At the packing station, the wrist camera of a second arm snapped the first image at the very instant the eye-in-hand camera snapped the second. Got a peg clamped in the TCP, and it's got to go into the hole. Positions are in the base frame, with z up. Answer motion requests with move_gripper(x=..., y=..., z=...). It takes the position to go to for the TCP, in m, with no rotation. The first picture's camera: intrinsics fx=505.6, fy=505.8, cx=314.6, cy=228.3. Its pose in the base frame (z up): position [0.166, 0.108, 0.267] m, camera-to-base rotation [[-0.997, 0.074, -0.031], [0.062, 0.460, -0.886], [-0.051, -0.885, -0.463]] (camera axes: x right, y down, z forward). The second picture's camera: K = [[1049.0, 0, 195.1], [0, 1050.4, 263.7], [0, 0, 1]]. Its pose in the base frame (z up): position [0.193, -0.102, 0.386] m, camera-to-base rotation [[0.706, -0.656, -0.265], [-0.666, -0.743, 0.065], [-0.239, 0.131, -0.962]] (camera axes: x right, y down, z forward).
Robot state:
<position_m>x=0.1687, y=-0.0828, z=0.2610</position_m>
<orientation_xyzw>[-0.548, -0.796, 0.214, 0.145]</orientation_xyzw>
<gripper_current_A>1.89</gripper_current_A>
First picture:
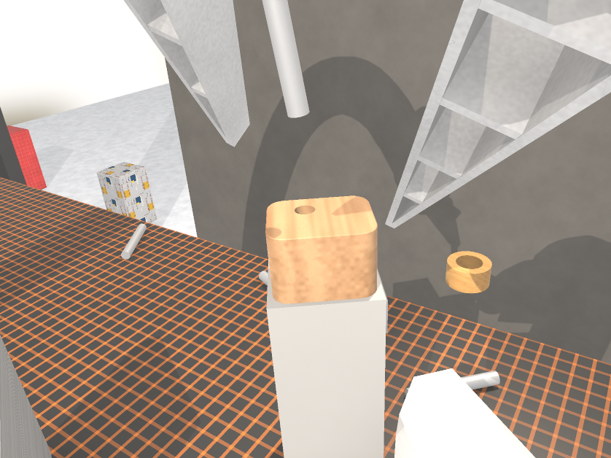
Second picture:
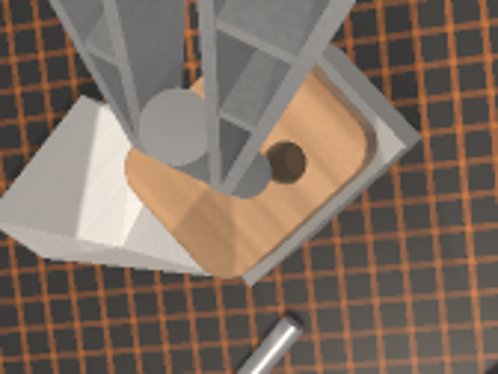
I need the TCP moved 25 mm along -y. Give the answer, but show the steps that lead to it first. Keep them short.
Now at x=0.1687, y=-0.0828, z=0.2610
Move by x=0.0000, y=-0.0250, z=0.0000
x: 0.1687 + 0.0000 = 0.1687
y: -0.0828 - 0.0250 = -0.1078
z: 0.2610 + 0.0000 = 0.2610
Answer: move_gripper(x=0.1687, y=-0.1078, z=0.2610)

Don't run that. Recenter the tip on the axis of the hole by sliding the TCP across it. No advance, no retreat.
move_gripper(x=0.1688, y=-0.0827, z=0.2610)
